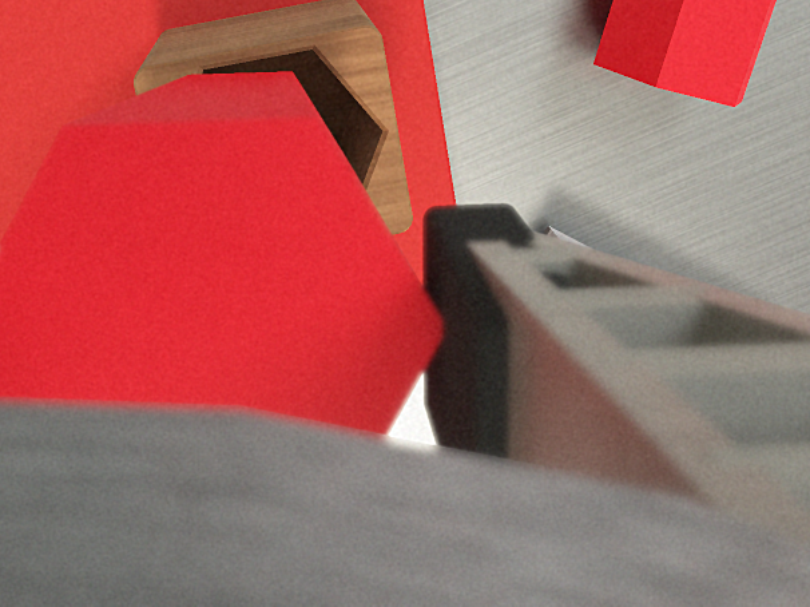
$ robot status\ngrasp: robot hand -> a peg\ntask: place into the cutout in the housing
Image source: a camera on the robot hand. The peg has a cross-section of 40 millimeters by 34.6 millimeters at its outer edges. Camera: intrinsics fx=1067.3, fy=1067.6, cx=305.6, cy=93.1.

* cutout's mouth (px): (275, 152)
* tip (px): (243, 162)
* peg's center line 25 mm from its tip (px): (239, 179)
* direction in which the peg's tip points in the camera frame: [-0.03, -0.05, 1.00]
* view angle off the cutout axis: 15 degrees
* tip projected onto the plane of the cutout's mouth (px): (244, 145)
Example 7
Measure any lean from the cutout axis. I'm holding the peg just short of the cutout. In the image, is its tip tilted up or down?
Down
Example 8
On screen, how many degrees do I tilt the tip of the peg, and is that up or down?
9°, up
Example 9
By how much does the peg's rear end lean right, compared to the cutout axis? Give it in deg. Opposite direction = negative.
-1
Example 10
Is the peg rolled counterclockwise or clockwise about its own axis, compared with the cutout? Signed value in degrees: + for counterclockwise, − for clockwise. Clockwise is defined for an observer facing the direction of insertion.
-9
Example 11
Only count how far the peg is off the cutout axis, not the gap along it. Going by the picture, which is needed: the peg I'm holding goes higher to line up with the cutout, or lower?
lower
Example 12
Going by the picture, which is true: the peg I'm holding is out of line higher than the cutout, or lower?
higher
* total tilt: 9 degrees
